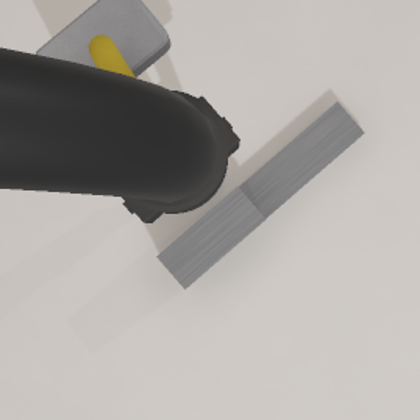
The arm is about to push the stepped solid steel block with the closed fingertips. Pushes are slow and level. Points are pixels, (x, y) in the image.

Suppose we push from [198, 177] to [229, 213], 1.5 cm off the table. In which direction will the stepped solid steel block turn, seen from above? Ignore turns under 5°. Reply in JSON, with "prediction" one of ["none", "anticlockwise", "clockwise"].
{"prediction": "none"}
